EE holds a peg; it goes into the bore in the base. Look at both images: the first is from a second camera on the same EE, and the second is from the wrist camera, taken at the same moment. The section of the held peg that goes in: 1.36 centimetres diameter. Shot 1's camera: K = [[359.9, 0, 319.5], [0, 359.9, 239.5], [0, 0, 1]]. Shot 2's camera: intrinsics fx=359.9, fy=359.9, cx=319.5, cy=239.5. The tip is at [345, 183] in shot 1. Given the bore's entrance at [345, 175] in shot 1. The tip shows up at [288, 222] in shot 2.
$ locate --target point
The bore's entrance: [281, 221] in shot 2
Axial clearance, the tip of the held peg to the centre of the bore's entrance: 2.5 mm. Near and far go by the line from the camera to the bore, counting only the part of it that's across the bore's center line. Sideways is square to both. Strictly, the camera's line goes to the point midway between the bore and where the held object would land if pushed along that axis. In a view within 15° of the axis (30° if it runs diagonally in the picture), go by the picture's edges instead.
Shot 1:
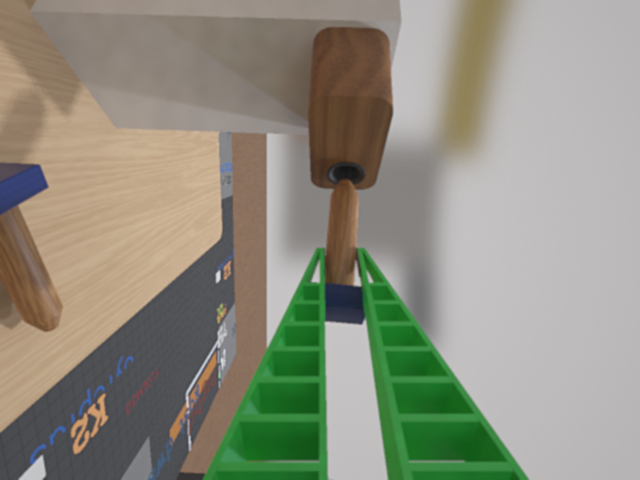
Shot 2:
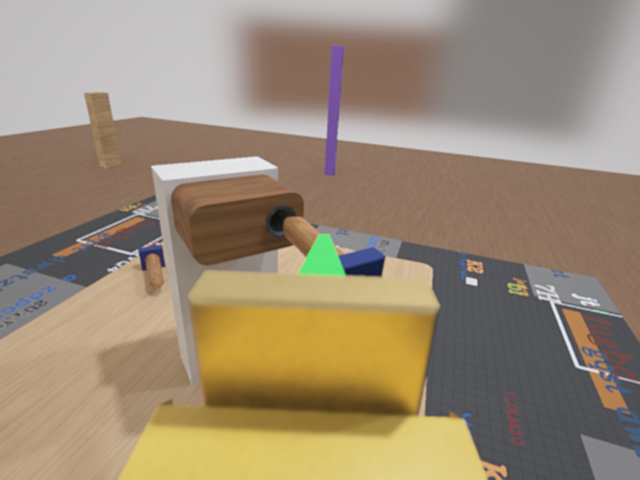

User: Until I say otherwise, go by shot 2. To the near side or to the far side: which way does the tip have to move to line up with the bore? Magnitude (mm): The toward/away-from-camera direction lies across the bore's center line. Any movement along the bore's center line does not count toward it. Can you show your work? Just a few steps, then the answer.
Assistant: Shot 2: tip at [288, 222], bore at [281, 221]
Shot 1: tip at [345, 183], bore at [345, 175]
Let g be the gap along the axis, d the offset away from shot 2's camera, and s the offset downward in shot 2
s ≈ -2.0 mm
In shot 2 it looks 3.2 mm out along the axis: 0.58 g + 0.82 d + 0.01 s = 3.2
In shot 1 it looks 3.7 mm out along the axis: 0.82 g + 0.4 d - 0.41 s = 3.7
Solving: g = 2.4 mm, d = 2.2 mm
Final answer: 2.2 mm to the near side
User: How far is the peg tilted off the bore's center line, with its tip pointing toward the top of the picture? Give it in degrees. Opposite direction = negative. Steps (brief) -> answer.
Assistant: Tip at [288, 222]
20 mm back along its center line: [305, 238]
If it were straight, that would be at [307, 236]
The difference has a component of 2.4 px toward the bottom of the picture
At about 1.96 px/mm, that's 2.4 / 1.96 = 1.2 mm
Its rear end leans asin(1.2 / 20) = 3° that way, so its tip points toward the top of the picture
Final answer: 3
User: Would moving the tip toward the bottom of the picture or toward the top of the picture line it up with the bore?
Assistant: down
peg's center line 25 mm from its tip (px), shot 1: [342, 227]
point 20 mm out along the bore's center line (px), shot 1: [345, 211]
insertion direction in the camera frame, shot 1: [0.04, -0.91, 0.42]
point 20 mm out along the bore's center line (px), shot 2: [299, 235]
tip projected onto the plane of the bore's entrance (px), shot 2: [286, 220]
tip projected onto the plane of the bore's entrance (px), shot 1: [345, 178]
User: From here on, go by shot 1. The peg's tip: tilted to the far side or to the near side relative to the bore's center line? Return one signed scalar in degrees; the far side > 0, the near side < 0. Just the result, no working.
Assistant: 3
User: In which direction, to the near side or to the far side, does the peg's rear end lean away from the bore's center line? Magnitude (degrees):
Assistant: 3° to the near side
